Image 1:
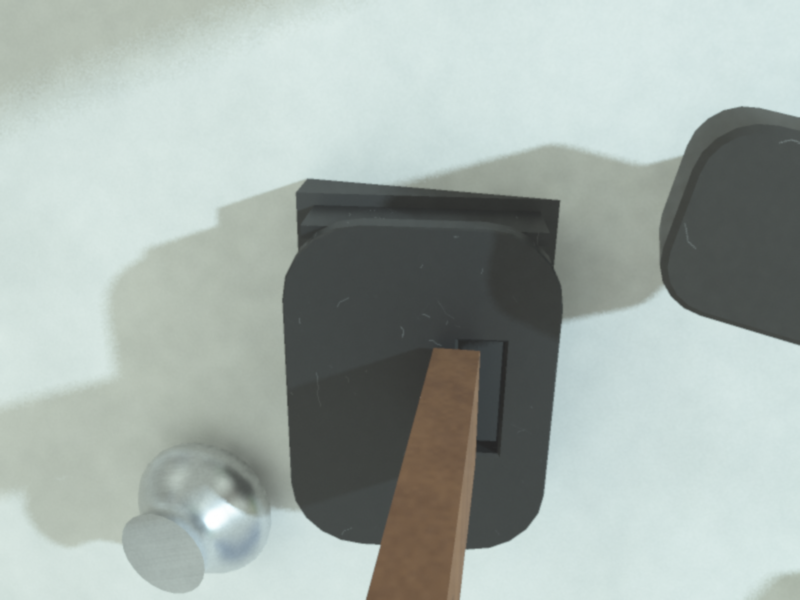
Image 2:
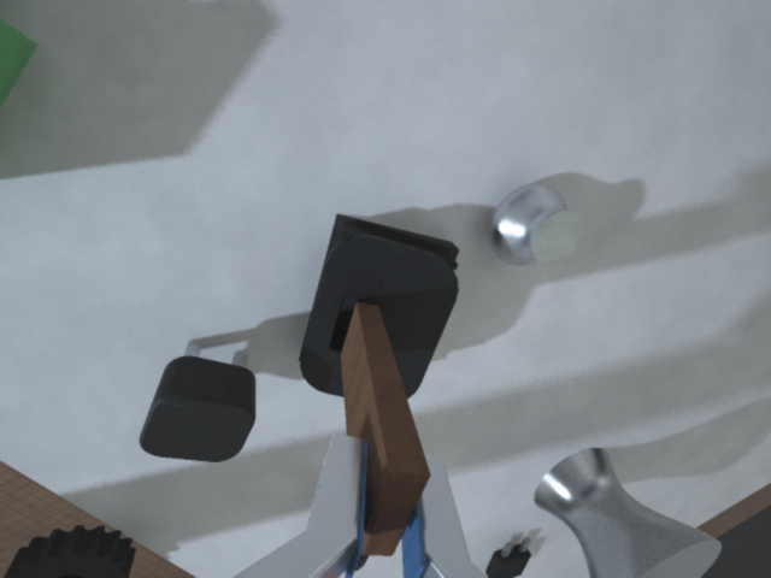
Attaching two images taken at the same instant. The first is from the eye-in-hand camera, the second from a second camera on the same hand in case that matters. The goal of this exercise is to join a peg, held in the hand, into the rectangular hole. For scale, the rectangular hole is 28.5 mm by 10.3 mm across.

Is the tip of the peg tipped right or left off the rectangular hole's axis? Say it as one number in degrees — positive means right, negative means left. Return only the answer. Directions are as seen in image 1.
+5
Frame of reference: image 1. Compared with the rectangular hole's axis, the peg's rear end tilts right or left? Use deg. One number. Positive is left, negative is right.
+5
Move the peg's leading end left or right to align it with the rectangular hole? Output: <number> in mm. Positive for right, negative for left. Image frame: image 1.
+5.2
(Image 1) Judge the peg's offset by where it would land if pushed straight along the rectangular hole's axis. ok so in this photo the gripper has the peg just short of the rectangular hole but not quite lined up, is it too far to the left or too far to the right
too far to the left
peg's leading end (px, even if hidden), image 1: [455, 404]
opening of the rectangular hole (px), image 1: [478, 399]
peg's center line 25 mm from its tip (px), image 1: [444, 468]
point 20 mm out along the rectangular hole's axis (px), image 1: [481, 449]
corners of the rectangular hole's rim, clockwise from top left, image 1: [458, 341], [505, 343], [497, 455], [452, 452]
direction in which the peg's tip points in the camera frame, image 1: [0.16, -0.36, 0.92]
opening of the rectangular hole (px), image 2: [347, 325]
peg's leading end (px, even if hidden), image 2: [358, 330]
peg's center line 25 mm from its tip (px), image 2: [364, 362]
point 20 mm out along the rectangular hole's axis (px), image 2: [346, 349]
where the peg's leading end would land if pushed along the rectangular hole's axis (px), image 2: [358, 328]
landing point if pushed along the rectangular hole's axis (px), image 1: [455, 400]
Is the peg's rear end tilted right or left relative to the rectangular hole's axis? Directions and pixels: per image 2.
right
